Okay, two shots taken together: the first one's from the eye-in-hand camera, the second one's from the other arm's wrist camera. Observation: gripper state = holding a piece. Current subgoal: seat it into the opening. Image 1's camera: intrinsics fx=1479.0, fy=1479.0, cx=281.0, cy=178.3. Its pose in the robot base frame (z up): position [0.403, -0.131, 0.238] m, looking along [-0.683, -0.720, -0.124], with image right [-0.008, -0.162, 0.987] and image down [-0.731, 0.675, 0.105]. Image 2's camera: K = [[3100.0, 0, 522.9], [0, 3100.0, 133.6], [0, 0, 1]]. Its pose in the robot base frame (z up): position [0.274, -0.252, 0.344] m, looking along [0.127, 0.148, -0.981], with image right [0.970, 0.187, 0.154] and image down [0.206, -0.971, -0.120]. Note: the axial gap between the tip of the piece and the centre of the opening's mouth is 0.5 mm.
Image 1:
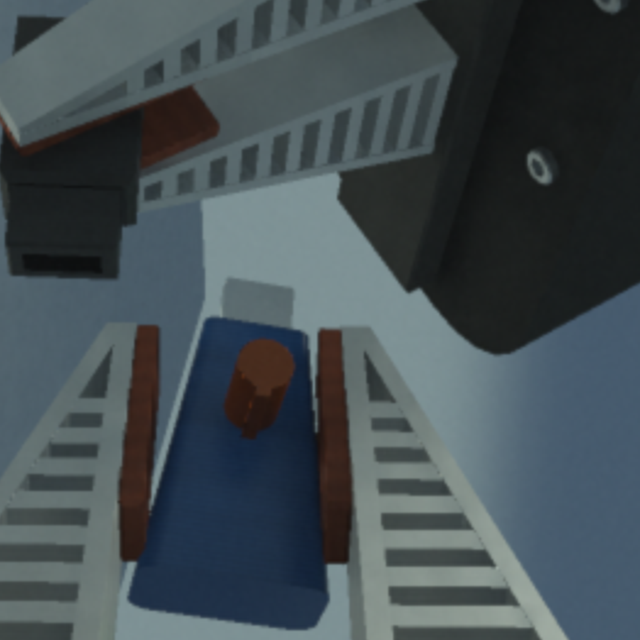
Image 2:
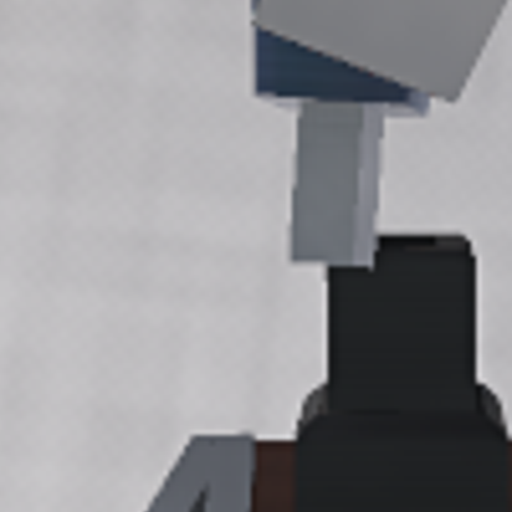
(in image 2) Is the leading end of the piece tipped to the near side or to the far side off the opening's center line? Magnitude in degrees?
near side, 4 deg

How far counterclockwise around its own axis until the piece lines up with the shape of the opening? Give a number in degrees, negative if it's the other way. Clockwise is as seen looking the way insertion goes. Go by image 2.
6

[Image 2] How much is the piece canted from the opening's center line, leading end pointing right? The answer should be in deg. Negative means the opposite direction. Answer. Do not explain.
-4

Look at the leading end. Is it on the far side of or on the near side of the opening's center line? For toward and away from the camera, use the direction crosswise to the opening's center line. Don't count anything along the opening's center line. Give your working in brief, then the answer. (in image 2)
Image 2: leading end at [332, 265], opening at [401, 240]
Image 1: leading end at [258, 288], opening at [62, 263]
Let g be the gap along the axis, d the offset away from image 2's camera, and s the offset to the right in image 2
s ≈ -3.1 mm
In image 2 it looks -1.0 mm out along the axis: 1.0 g + 0.07 d = -1.0
In image 1 it looks 21.5 mm across the axis (right is positive): -0.99 d - 0.11 s = 21.5
Solving: g = 0.5 mm, d = -21.4 mm
Answer: near side

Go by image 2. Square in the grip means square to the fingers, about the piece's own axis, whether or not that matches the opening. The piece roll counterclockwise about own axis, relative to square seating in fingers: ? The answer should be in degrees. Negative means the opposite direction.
-9
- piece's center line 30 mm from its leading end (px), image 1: [233, 541]
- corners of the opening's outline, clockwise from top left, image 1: [21, 253], [101, 256], [102, 273], [24, 270]
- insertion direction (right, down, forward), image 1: [0.00, -0.82, 0.57]
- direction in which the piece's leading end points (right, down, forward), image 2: [-0.07, 1.00, -0.04]
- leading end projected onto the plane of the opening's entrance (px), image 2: [332, 278]
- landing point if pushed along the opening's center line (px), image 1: [258, 284]

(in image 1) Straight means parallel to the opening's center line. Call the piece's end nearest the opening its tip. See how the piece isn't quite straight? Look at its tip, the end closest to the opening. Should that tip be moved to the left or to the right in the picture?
Left
